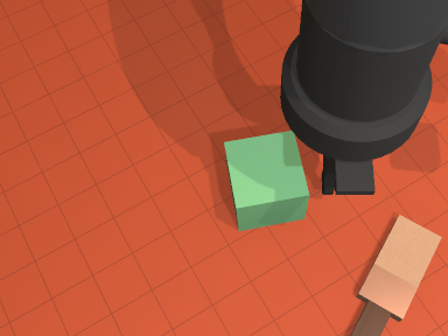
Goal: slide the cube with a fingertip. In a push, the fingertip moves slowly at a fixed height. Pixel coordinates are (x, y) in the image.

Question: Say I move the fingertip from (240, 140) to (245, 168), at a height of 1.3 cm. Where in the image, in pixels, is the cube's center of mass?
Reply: (265, 181)

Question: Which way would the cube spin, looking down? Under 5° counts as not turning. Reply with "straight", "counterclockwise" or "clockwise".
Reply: counterclockwise
